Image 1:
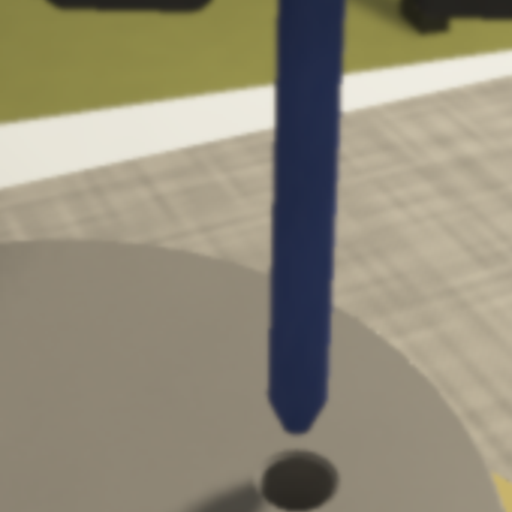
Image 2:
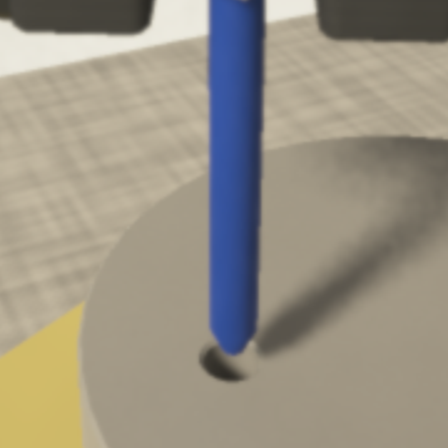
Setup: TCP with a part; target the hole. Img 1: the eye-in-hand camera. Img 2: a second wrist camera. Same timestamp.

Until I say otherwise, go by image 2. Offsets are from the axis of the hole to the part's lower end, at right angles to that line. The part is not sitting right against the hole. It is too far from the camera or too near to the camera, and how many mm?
Too near to the camera, by 2.2 mm.
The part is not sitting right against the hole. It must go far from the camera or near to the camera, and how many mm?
Far from the camera, by 2.2 mm.
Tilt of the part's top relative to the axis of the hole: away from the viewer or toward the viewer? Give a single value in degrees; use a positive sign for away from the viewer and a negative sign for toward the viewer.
-3
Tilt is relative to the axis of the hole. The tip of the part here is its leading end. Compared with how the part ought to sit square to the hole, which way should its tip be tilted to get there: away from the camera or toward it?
Toward it
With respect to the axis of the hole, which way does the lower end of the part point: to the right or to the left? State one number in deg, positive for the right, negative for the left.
0
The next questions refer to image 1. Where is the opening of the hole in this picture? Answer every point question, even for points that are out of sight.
(296, 480)
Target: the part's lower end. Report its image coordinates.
(296, 425)
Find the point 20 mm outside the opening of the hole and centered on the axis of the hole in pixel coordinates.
(302, 269)
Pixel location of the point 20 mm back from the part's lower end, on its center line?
(304, 203)
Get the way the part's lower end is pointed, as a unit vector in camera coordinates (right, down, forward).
[-0.03, 0.92, 0.38]
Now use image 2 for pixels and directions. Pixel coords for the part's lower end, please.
(233, 346)
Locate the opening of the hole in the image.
(231, 358)
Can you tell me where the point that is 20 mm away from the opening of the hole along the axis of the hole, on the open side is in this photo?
(235, 195)
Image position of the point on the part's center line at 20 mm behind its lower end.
(235, 182)
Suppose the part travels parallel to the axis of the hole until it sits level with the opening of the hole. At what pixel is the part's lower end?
(232, 373)
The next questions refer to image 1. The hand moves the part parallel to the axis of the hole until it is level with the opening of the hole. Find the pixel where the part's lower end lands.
(295, 459)
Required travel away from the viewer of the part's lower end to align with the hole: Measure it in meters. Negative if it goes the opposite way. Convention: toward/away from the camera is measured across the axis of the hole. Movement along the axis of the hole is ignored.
-0.0022
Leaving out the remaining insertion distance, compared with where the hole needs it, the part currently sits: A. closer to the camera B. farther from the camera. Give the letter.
B
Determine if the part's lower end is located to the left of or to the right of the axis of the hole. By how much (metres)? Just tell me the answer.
0.0001 m left
